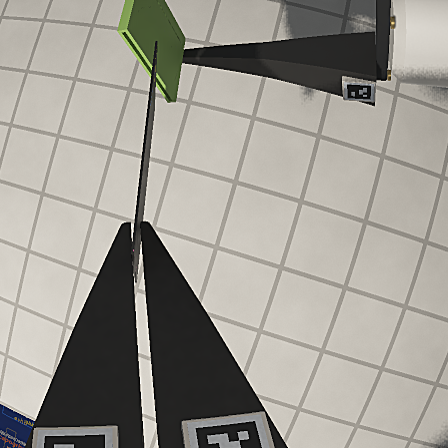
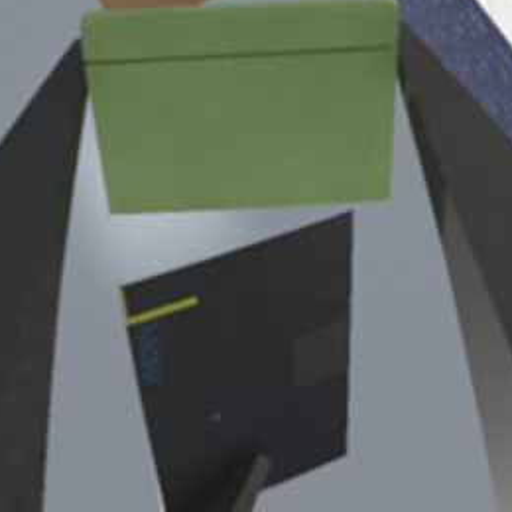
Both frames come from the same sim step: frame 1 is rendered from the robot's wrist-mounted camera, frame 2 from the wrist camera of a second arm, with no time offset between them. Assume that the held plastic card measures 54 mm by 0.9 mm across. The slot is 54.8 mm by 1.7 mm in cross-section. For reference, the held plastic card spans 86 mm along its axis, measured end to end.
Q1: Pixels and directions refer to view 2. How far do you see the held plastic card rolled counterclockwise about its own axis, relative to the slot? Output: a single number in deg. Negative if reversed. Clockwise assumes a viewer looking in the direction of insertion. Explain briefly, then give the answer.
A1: Across its tip, its midline runs from (125, 285) to (347, 211)
Matched to the slot, that would run from (118, 253) to (364, 239)
So it's rolled about 24° clockwise
Answer: -24
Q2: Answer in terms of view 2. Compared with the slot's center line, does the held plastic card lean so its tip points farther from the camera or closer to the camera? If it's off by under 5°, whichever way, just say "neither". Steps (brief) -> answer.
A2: Tip at (241, 247)
50 mm back along its center line: (252, 407)
If it were straight, that would be at (252, 398)
The difference has a component of 9.3 px closer to the camera
At about 3.14 px/mm, that's 9.3 / 3.14 = 3.0 mm
Its rear end leans asin(3.0 / 50) = 3° that way, so its tip points farther from the camera
Answer: neither
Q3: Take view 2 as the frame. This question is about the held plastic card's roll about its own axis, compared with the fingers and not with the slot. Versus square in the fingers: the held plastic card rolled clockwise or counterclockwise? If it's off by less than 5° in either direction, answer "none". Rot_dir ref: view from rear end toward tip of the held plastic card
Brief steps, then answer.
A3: Across its tip, its midline runs from (125, 285) to (347, 211)
Square in the fingers, that would run from (125, 285) to (347, 211)
So it's rolled about 0°
Answer: none
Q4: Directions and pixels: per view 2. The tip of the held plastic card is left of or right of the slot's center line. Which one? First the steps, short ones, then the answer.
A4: Tip at (241, 247), slot at (249, 201)
Gap along the axis ≈ 8.1 mm
Pushed straight in, it lands at (239, 217)
Its miss has a component of 11.0 px left
Scale that way ≈ 4.91 px/mm
Offset = 11.0 / 4.91 = 2.2 mm
Answer: Left
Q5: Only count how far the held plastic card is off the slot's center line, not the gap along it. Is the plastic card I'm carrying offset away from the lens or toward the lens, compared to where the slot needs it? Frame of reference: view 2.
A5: It's offset toward the lens.
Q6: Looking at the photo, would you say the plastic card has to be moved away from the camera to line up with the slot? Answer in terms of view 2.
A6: Yes
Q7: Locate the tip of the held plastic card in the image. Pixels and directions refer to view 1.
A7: (155, 79)
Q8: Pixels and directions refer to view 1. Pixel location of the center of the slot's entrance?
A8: (149, 69)
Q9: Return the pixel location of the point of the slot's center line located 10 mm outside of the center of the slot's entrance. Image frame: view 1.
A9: (146, 87)
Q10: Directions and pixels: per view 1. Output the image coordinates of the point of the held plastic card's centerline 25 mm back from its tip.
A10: (149, 127)
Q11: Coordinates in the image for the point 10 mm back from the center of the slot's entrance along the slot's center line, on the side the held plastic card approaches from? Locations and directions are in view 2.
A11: (251, 238)
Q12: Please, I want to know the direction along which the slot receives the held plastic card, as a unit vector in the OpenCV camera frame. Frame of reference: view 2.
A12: [-0.02, -0.88, -0.47]
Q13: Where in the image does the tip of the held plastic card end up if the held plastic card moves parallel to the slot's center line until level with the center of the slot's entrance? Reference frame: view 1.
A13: (157, 65)
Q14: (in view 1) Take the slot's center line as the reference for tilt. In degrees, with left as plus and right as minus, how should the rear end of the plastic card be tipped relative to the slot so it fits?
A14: +3°
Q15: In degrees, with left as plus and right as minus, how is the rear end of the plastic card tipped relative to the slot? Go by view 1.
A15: -3°
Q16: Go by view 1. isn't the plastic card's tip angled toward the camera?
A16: no
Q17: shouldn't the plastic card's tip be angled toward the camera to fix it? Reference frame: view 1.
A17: yes
